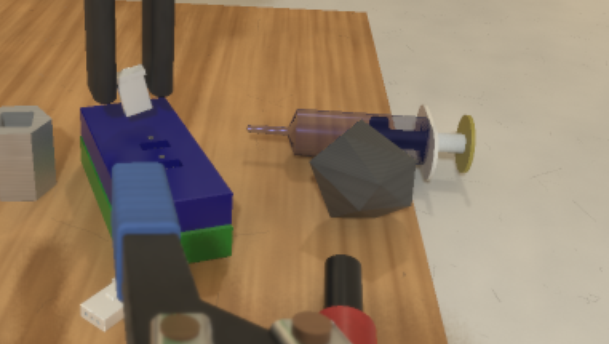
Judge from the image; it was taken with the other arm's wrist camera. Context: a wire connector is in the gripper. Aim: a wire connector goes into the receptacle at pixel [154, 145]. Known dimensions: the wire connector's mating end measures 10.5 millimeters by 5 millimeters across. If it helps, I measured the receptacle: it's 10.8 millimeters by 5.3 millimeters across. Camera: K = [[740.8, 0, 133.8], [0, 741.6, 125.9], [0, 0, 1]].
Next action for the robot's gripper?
Tilt the wire connector's back end 13 degrees to the right and 3 degrees further from the camera, pivoting on its tip. Move the wire connector 6.1 mm to the right and 15.3 mm nearer to the camera. Then push it straight in.

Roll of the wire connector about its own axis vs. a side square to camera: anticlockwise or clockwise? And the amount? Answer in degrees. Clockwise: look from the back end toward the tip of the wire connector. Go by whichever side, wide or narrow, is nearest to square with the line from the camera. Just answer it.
7 degrees anticlockwise
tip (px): [138, 110]
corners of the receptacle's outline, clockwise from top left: [138, 143], [167, 139], [171, 146], [142, 150]
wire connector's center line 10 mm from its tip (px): [131, 87]
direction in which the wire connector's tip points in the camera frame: [0.24, 0.84, 0.49]
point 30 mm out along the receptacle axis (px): [154, 69]
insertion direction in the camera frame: [0.01, 0.89, 0.46]
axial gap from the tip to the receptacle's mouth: 6.7 mm
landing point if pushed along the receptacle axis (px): [138, 126]
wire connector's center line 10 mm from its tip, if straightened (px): [137, 86]
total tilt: 13 degrees
